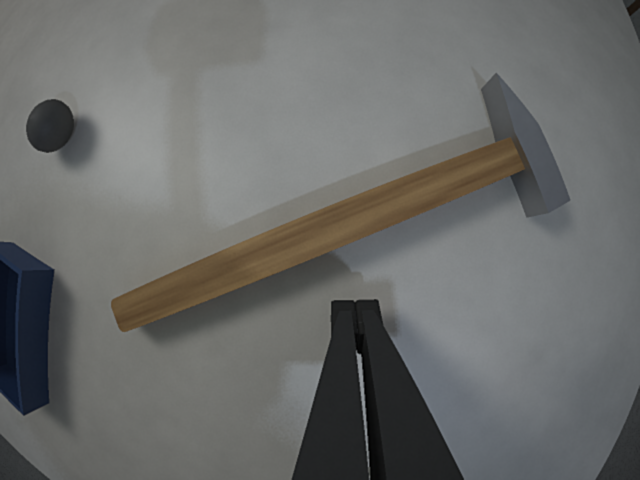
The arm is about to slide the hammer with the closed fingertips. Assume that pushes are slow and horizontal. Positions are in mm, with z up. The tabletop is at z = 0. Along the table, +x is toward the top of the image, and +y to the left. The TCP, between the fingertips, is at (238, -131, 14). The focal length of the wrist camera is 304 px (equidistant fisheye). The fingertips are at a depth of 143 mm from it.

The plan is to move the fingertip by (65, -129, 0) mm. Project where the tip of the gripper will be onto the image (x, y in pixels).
(558, 190)

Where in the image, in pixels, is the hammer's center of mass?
(502, 164)

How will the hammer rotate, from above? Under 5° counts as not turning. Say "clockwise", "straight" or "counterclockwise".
counterclockwise
